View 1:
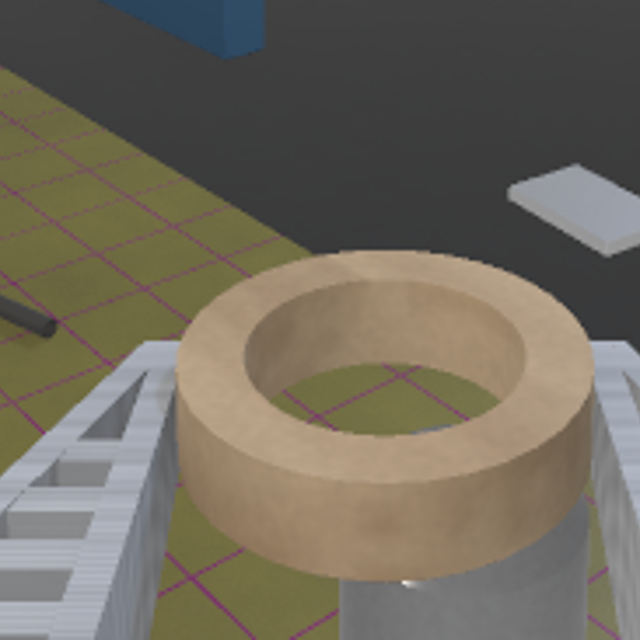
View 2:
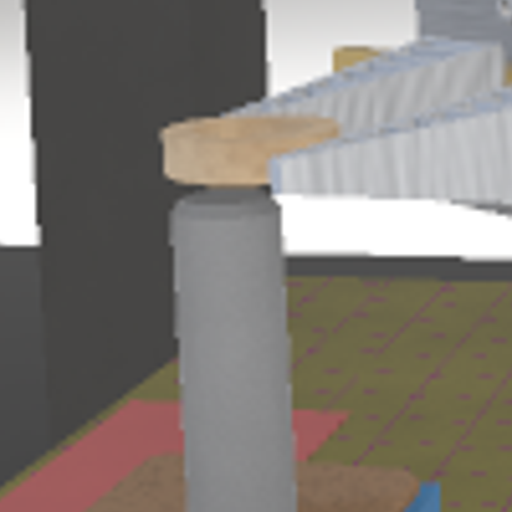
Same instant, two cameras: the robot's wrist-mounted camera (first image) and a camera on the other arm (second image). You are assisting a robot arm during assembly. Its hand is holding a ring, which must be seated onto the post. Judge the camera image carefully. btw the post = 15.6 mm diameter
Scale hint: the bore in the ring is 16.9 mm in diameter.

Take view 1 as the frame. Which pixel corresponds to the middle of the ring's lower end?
(385, 440)
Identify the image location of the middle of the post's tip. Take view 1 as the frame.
(464, 482)
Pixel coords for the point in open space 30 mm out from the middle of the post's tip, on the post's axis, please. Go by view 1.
(469, 24)
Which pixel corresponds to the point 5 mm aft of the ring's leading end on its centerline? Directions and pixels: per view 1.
(385, 365)
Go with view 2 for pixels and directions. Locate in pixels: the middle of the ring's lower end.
(253, 170)
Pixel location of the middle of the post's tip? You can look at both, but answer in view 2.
(225, 196)
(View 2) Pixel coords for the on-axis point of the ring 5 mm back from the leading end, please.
(251, 134)
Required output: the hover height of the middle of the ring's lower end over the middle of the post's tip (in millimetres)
4.2
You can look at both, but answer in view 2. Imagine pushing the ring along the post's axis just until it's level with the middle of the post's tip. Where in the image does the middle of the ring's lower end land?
(254, 199)
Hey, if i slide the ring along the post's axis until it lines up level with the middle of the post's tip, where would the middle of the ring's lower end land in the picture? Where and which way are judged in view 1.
(385, 502)
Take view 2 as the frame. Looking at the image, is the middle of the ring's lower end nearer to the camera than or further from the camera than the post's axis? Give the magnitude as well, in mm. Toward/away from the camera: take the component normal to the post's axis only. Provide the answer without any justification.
3.3 mm nearer
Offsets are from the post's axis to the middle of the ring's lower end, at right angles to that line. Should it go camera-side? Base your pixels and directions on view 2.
No.
